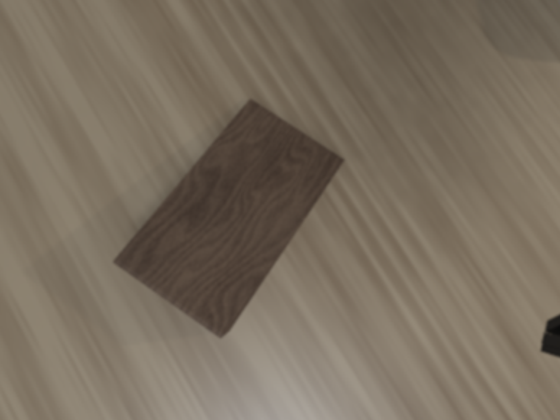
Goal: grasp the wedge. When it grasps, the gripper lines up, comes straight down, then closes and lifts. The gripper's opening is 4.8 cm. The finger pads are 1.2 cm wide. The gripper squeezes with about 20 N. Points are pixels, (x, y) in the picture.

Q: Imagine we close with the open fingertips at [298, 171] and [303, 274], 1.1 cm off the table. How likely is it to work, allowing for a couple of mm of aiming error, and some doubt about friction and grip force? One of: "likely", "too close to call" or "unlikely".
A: unlikely
